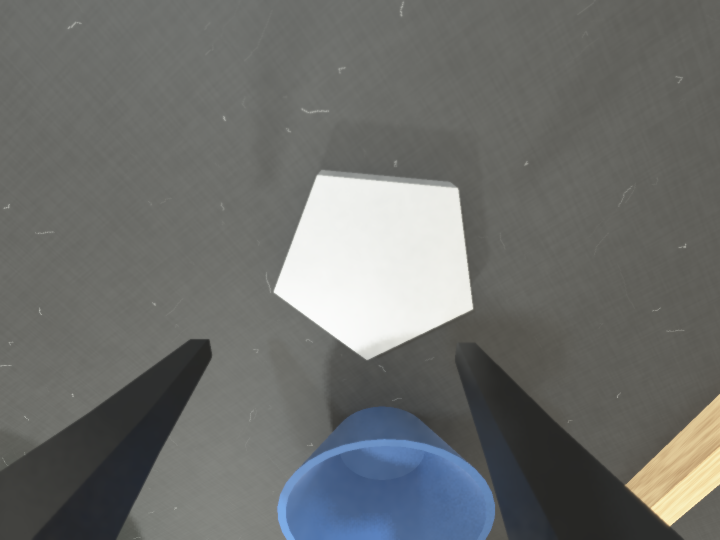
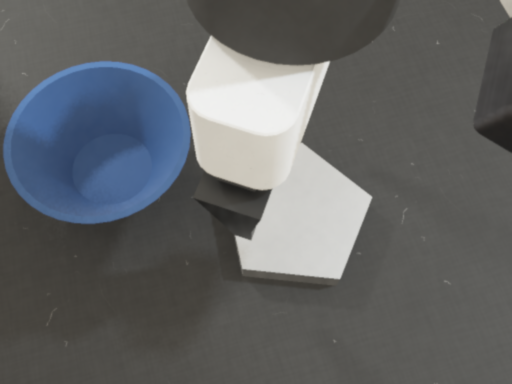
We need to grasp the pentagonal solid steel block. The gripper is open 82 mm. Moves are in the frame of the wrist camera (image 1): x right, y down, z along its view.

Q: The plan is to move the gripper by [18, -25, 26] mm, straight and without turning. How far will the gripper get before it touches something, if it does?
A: About 39 mm

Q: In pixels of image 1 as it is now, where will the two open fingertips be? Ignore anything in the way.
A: [280, 271] and [482, 274]
